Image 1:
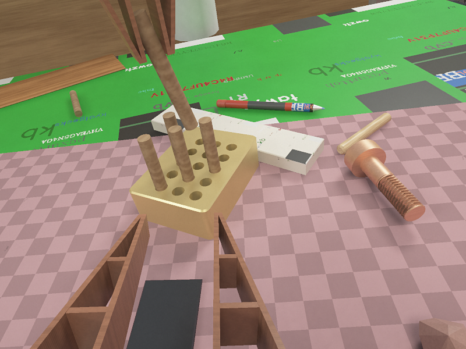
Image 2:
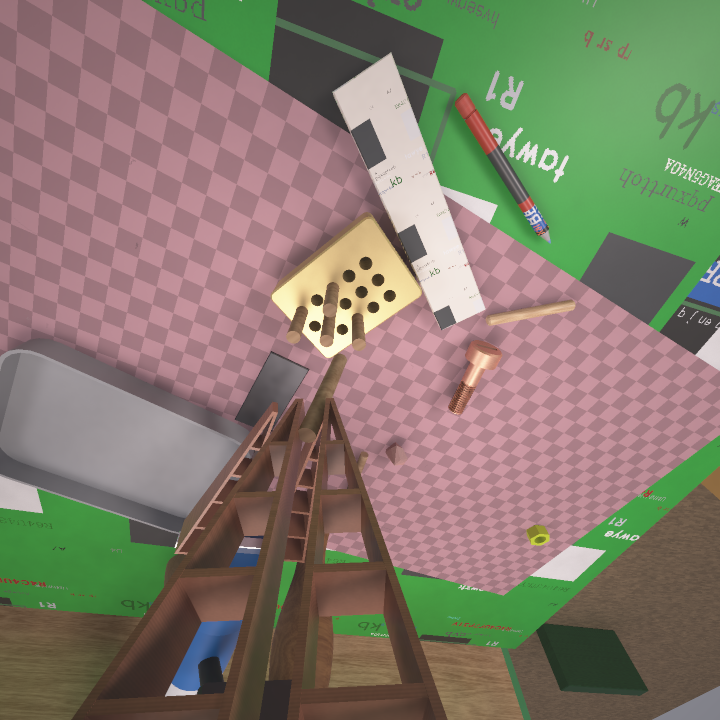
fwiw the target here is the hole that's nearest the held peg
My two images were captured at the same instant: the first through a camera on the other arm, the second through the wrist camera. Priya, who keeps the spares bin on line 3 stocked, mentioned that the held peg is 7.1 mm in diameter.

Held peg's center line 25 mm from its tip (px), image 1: (171, 84)
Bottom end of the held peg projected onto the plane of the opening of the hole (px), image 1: (205, 181)
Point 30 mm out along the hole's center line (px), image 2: (341, 352)
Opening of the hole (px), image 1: (205, 182)
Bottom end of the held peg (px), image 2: (340, 359)
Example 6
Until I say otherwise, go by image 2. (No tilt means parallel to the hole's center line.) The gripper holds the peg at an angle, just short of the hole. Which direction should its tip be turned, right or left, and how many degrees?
Left, 11 degrees
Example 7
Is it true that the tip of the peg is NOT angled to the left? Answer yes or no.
yes
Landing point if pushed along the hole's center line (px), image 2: (341, 328)
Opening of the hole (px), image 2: (342, 329)
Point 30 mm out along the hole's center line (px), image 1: (195, 140)
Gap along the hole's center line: 3.9 cm
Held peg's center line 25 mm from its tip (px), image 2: (328, 386)
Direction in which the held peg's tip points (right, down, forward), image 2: [0.15, -0.48, 0.87]
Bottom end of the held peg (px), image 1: (191, 126)
